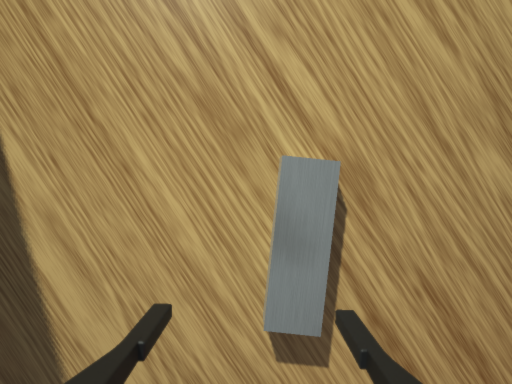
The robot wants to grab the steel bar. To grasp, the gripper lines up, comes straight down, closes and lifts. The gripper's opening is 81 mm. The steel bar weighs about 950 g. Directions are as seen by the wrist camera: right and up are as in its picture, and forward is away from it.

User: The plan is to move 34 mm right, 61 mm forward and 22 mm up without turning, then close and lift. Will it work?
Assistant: Yes
